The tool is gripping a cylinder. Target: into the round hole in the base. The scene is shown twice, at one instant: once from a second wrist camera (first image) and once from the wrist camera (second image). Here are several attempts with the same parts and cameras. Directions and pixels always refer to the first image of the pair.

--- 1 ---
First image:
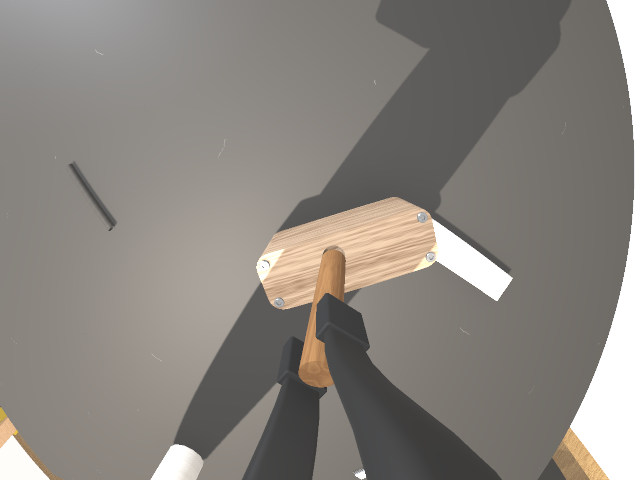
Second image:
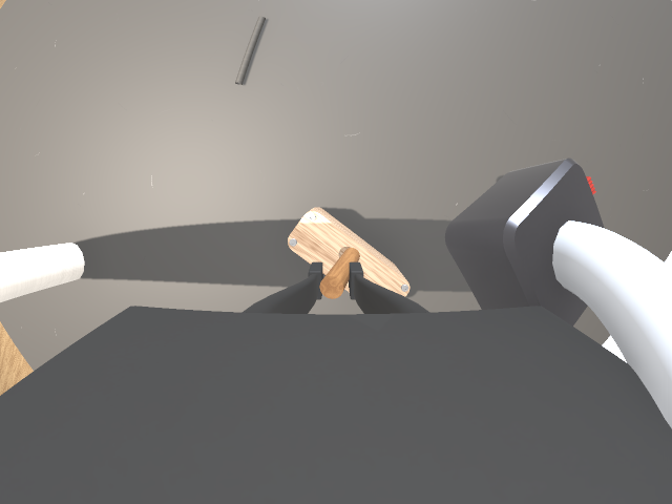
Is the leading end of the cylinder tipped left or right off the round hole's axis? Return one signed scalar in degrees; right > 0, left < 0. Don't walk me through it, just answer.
+7

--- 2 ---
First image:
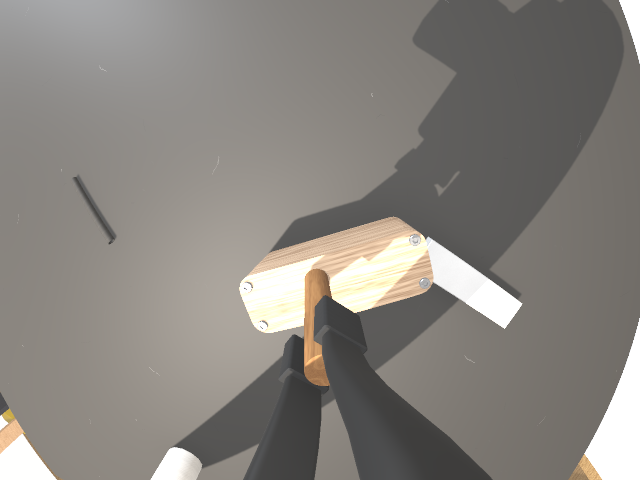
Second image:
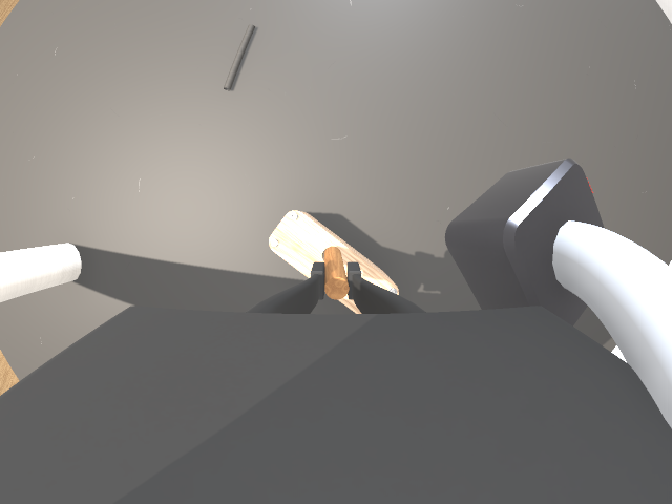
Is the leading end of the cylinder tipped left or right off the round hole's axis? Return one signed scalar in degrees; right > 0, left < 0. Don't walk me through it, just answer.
-7

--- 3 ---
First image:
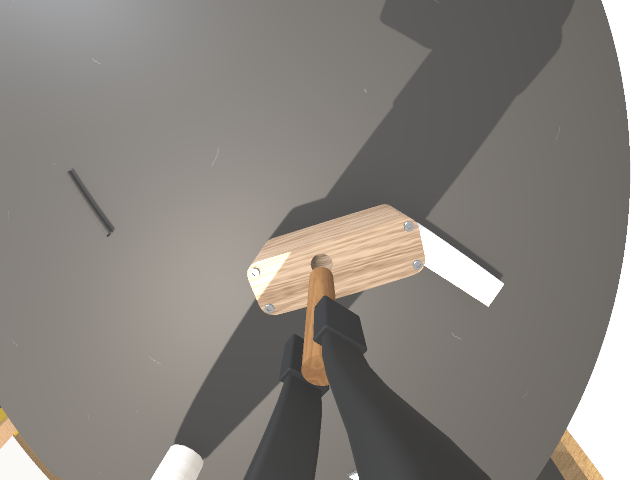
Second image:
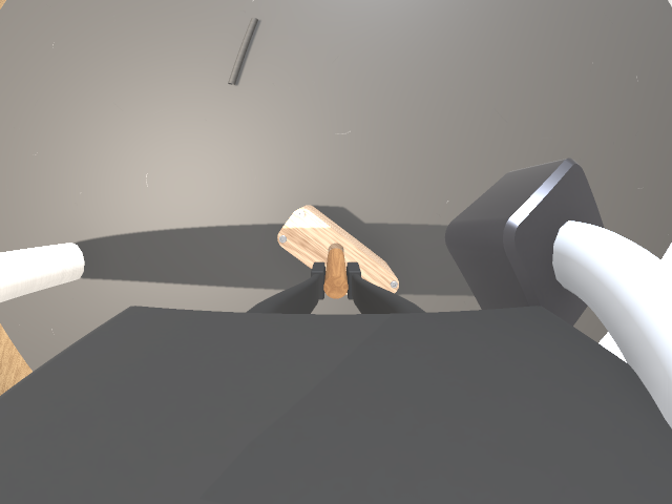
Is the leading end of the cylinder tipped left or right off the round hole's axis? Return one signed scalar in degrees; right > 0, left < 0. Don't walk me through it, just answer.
0

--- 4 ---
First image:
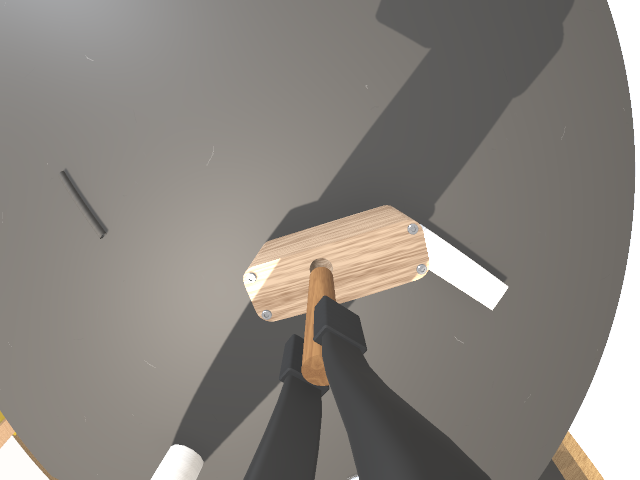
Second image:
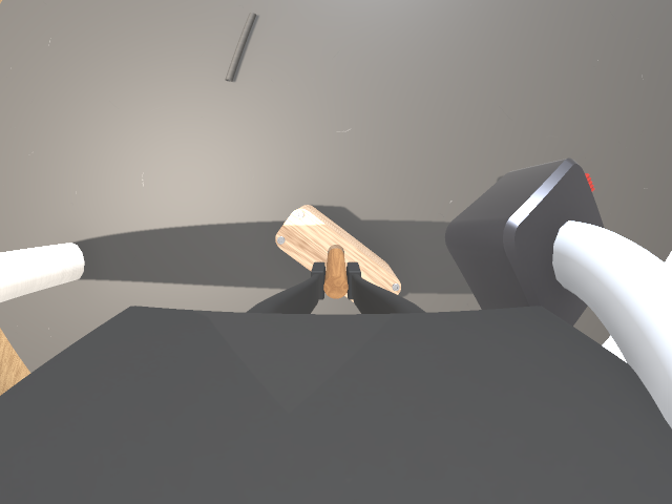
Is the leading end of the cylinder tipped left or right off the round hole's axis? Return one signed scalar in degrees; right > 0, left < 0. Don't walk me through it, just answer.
0

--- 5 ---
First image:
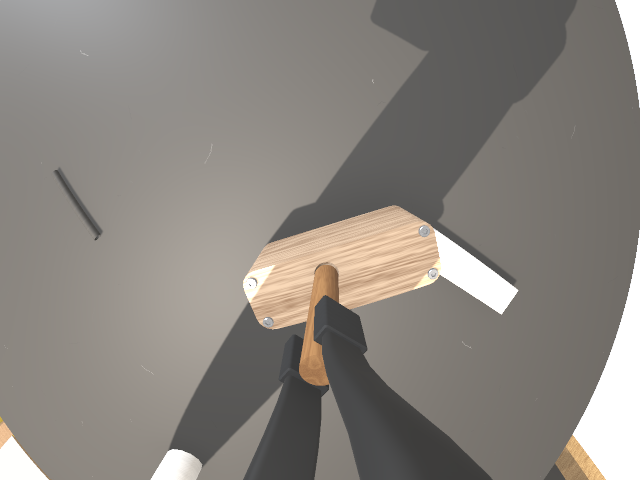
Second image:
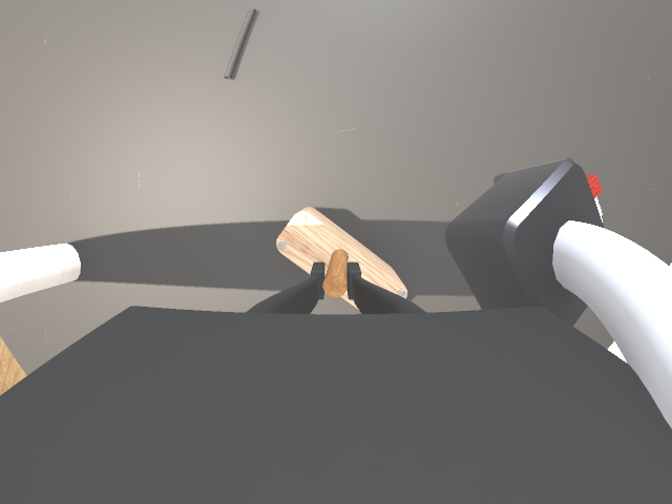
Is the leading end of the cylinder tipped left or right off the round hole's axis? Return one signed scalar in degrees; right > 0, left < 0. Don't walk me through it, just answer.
+3

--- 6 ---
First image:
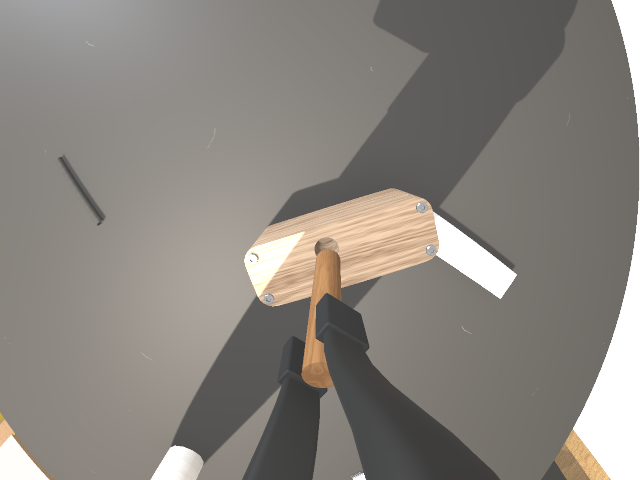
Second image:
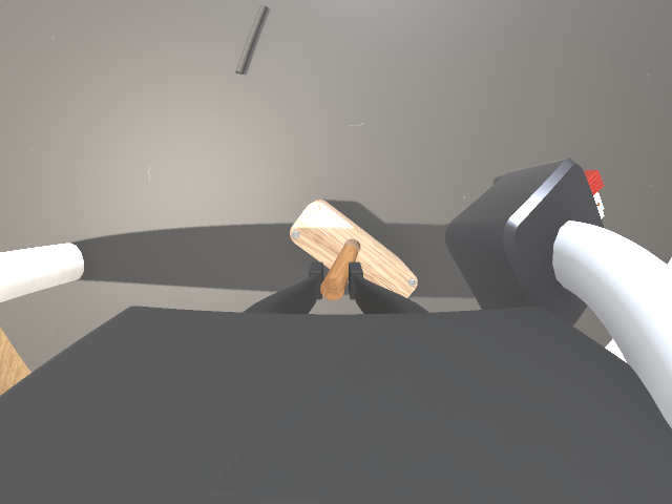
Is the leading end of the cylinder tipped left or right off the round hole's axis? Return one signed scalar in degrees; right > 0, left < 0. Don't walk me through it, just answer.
+3
